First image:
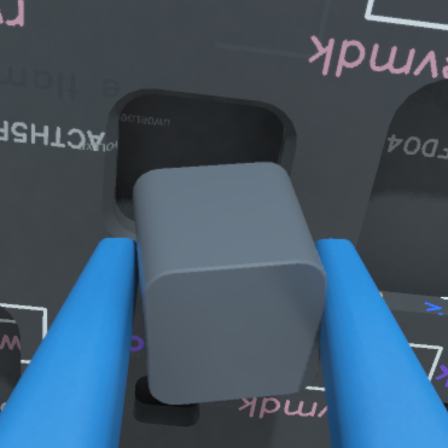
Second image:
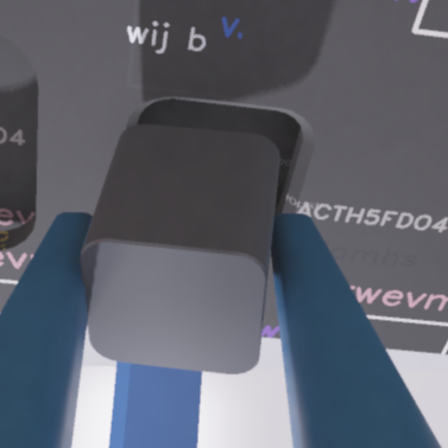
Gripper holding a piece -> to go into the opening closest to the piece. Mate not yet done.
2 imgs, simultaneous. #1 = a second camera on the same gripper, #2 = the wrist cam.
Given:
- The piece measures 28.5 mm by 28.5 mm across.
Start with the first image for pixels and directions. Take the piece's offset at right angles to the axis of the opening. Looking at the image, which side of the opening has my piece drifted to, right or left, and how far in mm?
Right, 3 mm
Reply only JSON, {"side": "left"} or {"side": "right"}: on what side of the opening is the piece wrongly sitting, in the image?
{"side": "right"}
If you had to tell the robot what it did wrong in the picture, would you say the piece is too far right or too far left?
I'd say it's too far right.
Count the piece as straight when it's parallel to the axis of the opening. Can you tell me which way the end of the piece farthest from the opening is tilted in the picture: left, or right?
Right
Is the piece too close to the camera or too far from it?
Too far
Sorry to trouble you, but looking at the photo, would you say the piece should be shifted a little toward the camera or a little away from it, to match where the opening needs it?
toward
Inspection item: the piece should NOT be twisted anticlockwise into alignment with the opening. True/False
True
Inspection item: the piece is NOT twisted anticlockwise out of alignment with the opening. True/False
False
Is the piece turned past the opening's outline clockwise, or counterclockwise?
counterclockwise
